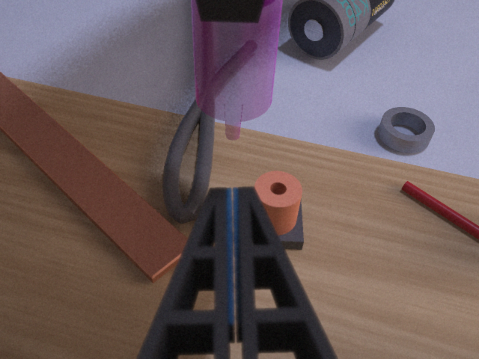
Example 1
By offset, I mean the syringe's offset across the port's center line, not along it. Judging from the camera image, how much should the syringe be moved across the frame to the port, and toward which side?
16.2 mm toward the right
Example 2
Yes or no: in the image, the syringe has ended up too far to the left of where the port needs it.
Yes
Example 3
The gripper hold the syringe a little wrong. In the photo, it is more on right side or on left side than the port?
Left side
